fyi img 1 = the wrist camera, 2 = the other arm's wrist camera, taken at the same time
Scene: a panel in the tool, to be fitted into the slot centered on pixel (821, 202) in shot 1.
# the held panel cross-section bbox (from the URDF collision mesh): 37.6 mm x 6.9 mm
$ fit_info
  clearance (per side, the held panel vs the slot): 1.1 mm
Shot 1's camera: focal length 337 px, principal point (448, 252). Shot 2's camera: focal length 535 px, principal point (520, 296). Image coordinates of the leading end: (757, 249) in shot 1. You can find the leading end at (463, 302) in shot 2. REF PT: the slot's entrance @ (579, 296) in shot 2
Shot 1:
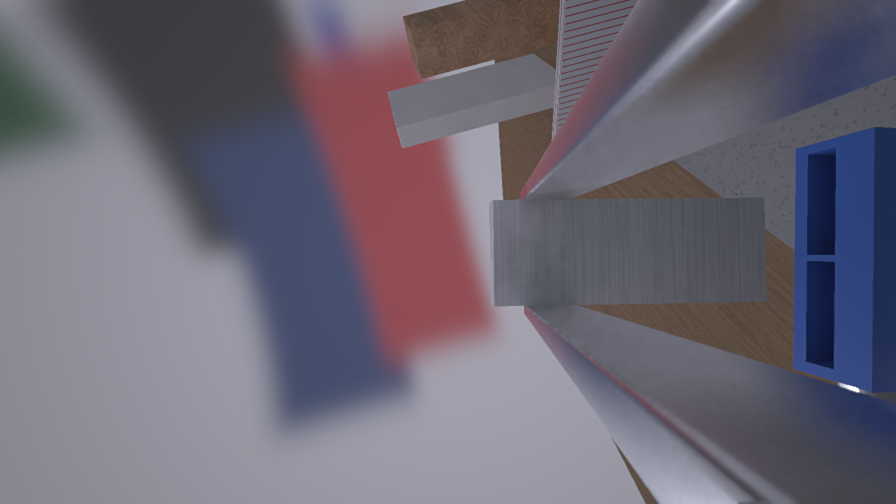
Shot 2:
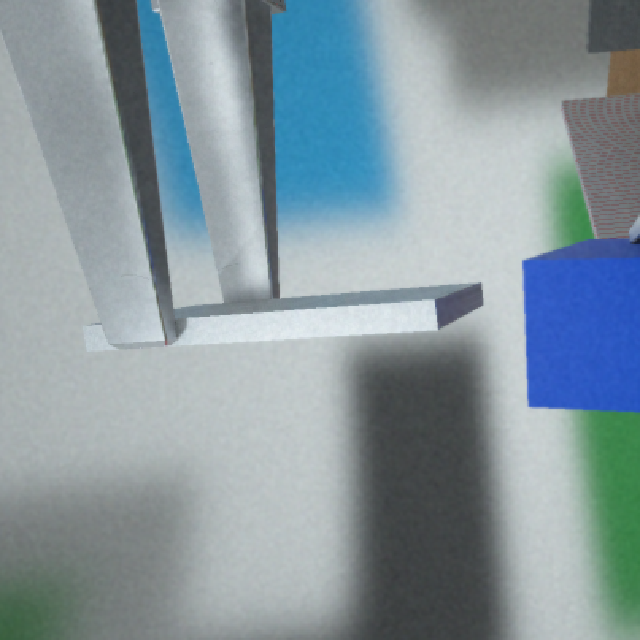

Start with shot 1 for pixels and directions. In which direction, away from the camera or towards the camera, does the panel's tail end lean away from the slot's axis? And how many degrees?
3.4° away
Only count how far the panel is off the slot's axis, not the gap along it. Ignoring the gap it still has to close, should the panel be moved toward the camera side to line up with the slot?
No
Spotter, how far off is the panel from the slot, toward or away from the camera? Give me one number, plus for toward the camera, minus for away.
+3.0 mm
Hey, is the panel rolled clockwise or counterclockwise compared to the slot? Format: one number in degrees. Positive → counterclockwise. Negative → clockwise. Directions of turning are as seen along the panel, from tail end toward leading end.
0.4
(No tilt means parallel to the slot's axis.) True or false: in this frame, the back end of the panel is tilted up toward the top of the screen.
False
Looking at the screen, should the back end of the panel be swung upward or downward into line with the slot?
upward
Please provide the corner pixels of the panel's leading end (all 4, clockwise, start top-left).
(747, 200), (764, 197), (767, 301), (749, 299)
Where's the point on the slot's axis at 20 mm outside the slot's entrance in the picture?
(773, 201)
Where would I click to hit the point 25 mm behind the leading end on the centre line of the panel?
(691, 250)
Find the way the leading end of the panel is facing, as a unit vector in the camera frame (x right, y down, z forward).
[1.00, -0.01, 0.03]
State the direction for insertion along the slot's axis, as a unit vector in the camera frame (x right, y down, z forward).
[1.00, 0.02, 0.09]
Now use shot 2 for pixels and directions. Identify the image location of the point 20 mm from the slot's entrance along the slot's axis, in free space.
(510, 296)
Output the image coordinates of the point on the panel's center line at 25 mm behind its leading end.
(374, 309)
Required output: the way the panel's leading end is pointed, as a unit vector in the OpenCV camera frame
[0.97, -0.07, -0.21]
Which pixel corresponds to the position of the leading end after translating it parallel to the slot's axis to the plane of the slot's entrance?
(569, 302)
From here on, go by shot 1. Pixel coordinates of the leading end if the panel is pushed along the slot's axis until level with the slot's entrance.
(823, 250)
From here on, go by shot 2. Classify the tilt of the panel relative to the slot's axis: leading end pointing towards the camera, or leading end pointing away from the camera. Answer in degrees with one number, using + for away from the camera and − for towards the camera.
1.2
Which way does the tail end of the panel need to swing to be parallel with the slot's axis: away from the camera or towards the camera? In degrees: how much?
1.2° away
